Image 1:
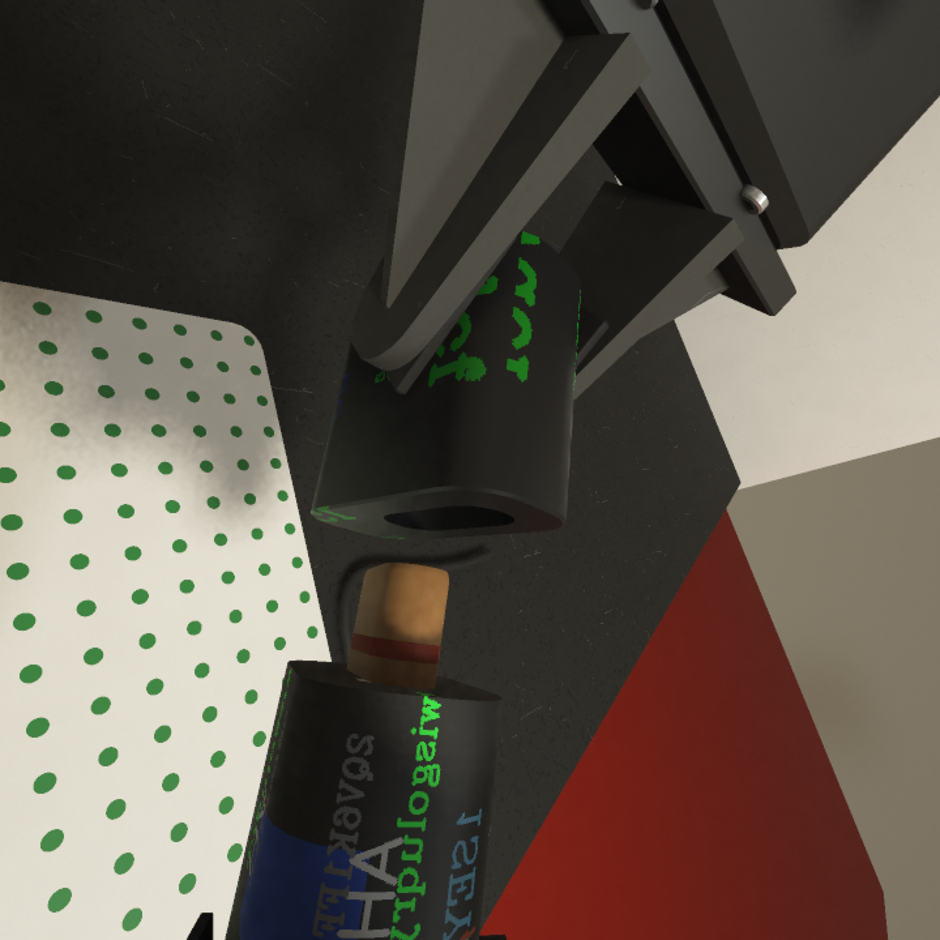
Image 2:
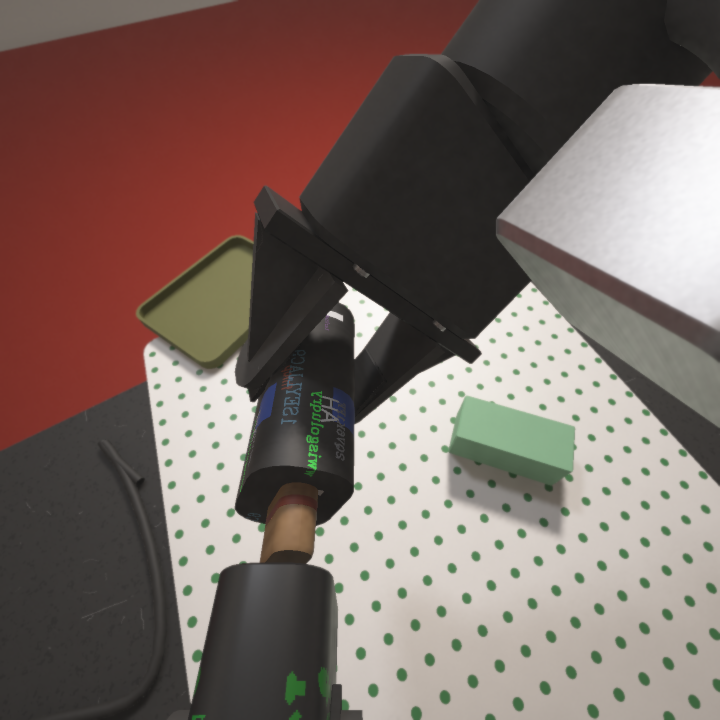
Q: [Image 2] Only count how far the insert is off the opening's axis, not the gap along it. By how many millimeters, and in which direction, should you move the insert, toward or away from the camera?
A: 9.9 mm toward the camera

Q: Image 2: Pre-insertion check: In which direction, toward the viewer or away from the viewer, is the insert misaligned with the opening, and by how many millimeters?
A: Away from the viewer, 9.9 mm

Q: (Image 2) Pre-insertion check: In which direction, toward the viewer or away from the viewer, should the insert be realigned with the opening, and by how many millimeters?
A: Toward the viewer, 9.9 mm
